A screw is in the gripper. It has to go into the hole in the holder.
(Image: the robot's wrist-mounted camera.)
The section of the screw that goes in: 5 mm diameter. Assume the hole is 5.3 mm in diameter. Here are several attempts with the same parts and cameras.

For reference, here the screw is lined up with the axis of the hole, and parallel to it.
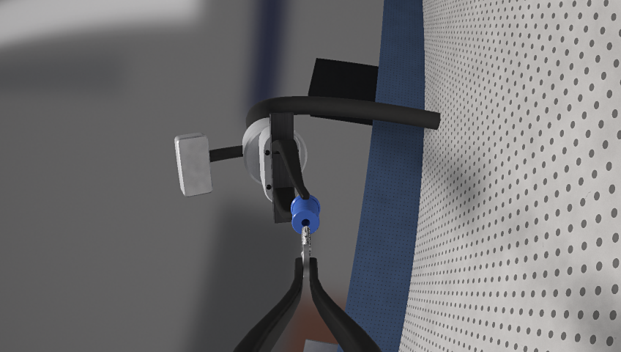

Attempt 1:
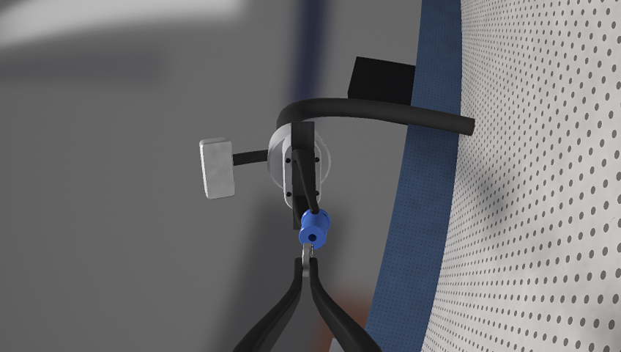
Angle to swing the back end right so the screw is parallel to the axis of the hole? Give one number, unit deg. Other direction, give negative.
0
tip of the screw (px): [309, 247]
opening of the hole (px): [312, 237]
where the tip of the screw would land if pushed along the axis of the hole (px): [311, 239]

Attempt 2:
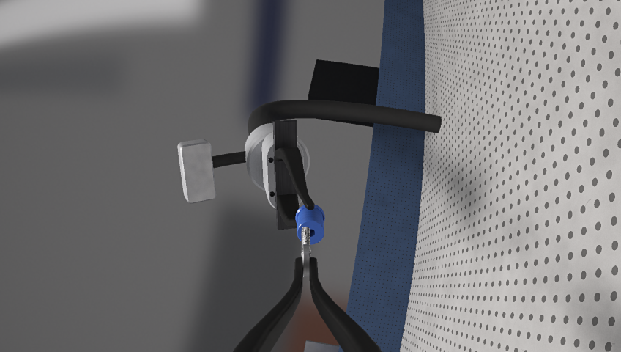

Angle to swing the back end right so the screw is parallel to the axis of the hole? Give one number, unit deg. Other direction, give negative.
0
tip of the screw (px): [305, 230]
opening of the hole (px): [310, 232]
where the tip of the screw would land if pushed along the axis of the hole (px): [305, 223]

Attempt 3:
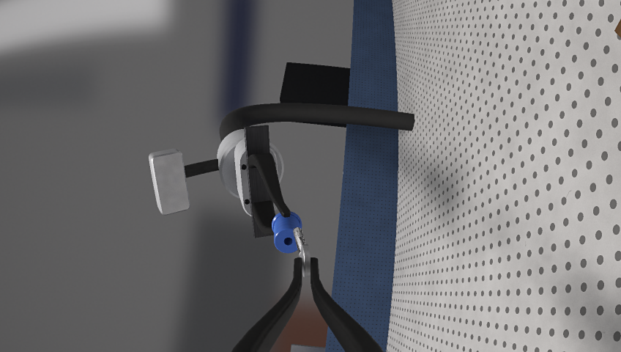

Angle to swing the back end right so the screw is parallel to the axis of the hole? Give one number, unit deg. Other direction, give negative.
-3
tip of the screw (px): [297, 230]
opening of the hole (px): [288, 241]
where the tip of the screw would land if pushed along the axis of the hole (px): [296, 229]

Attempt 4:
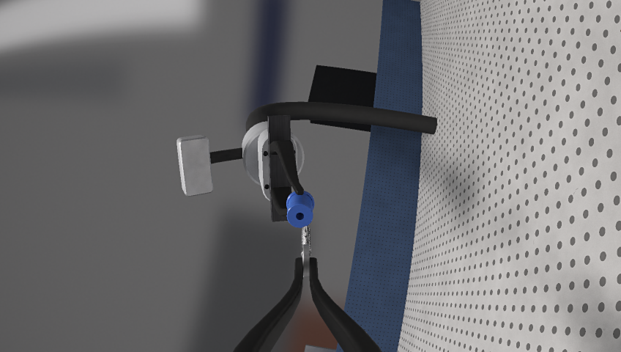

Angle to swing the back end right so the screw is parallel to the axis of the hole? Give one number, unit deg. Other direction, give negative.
0
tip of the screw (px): [305, 229]
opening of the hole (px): [299, 216]
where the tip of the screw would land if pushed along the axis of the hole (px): [305, 215]

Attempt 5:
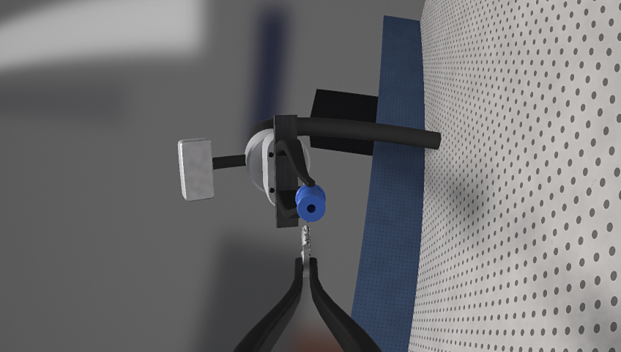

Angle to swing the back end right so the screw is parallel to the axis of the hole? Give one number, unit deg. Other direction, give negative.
0
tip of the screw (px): [305, 228]
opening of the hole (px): [311, 208]
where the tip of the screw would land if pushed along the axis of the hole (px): [305, 225]

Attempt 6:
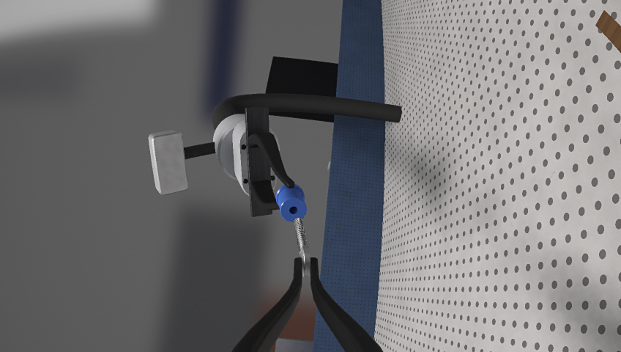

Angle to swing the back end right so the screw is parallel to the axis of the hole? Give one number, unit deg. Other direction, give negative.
3
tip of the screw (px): [297, 220]
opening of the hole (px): [293, 210]
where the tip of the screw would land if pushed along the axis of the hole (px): [294, 207]

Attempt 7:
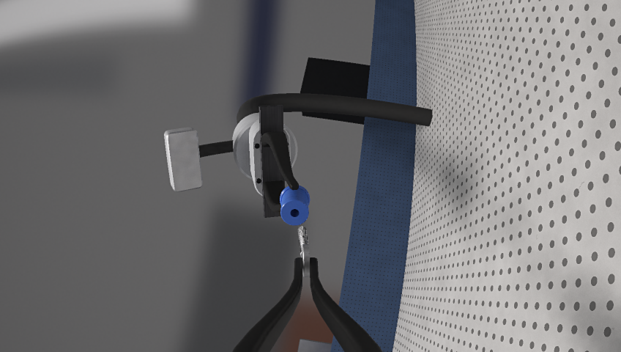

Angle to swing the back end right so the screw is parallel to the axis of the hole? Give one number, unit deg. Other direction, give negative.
-2
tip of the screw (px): [301, 229]
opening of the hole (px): [294, 213]
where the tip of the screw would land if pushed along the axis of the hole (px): [301, 223]
